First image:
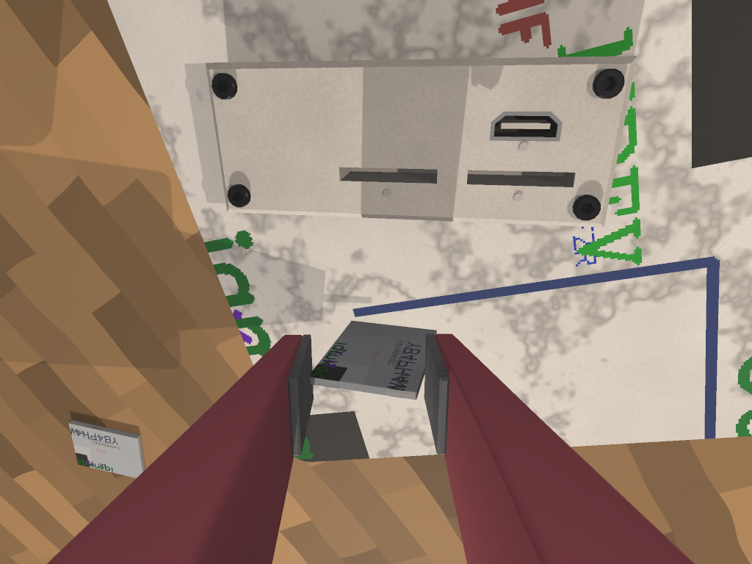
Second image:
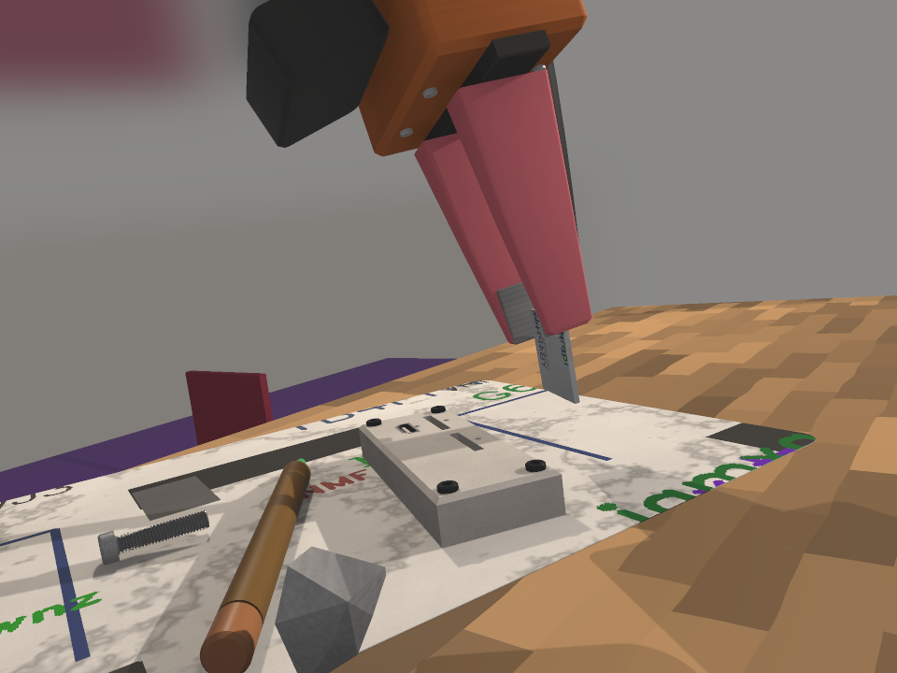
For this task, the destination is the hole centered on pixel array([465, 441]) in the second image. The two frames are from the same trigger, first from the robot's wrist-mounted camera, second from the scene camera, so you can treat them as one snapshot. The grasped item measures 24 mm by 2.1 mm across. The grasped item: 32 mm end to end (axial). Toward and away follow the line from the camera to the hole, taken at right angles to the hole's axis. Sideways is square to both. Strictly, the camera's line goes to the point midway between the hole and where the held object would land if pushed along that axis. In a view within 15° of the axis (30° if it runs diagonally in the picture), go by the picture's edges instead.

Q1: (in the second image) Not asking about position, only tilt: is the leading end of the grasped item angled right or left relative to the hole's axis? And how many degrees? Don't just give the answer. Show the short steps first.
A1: Leading end at [560, 395]
20 mm back along its center line: [552, 344]
If it were straight, that would be at [555, 342]
The difference has a component of 3.4 px left
At about 2.75 px/mm, that's 3.4 / 2.75 = 1.2 mm
Its rear end leans asin(1.2 / 20) = 3° that way, so its leading end points right
Answer: right, 3°

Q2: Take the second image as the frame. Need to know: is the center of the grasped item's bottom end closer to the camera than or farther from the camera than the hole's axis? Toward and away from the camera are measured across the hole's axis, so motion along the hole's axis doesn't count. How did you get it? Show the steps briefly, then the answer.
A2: The second image: leading end at [560, 395], hole at [465, 441]
The first image: leading end at [393, 328], hole at [387, 175]
Let g be the gap along the axis, d the offset away from the second image's camera, and s the offset to the right in the second image
s ≈ 35.8 mm
In the second image it looks 12.6 mm out along the axis: 0.96 g + 0.28 d - 0.02 s = 12.6
In the first image it looks 26.6 mm across the axis (right is positive): 0.97 d + 0.23 s = 26.6
Solving: g = 8.3 mm, d = 18.9 mm
Answer: farther

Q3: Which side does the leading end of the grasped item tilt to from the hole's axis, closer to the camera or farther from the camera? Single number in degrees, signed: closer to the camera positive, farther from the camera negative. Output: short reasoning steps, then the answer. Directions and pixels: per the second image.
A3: Leading end at [560, 395]
20 mm back along its center line: [552, 344]
If it were straight, that would be at [555, 342]
The difference has a component of 1.0 px closer to the camera
At about 0.47 px/mm, that's 1.0 / 0.47 = 2.1 mm
Its rear end leans asin(2.1 / 20) = 6° that way, so its leading end points farther from the camera
Answer: -6
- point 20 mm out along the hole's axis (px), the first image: [373, 194]
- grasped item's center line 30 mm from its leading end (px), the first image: [363, 383]
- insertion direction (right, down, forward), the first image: [0.18, -0.41, 0.90]
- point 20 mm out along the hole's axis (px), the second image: [459, 385]
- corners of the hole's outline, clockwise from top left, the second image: [448, 434], [458, 432], [484, 448], [474, 451]
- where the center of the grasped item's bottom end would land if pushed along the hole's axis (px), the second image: [562, 417]
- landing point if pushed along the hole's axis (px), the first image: [397, 314]

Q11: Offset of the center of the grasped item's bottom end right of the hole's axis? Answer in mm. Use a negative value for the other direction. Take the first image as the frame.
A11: 17.3

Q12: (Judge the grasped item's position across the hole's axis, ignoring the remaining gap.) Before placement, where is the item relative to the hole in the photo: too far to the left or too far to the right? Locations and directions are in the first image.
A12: It's too far to the right.
